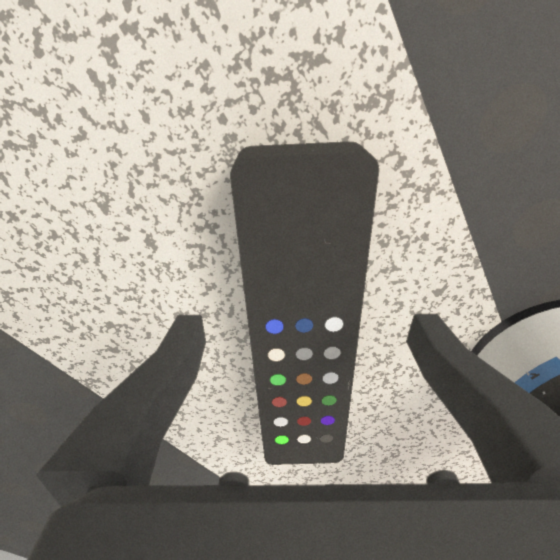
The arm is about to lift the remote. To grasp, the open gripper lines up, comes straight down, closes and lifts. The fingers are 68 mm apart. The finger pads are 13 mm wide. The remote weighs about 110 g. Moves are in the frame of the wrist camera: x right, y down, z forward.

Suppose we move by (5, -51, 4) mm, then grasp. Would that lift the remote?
Yes
